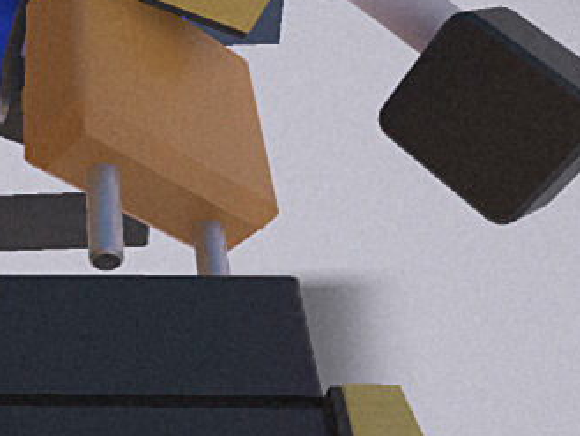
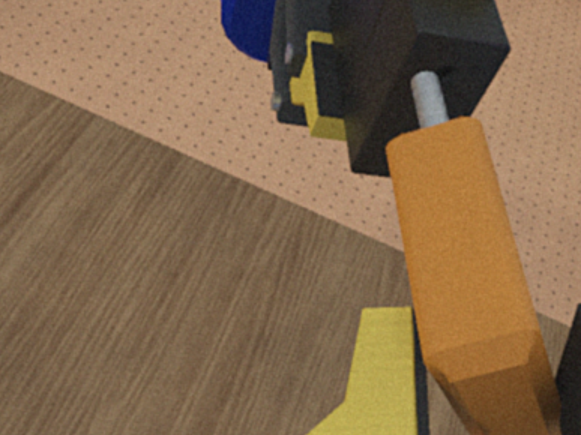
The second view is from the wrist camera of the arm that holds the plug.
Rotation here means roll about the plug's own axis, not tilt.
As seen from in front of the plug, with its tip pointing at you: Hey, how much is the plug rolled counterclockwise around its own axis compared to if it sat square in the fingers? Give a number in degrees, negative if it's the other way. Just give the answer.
-14
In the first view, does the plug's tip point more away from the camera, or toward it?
Toward
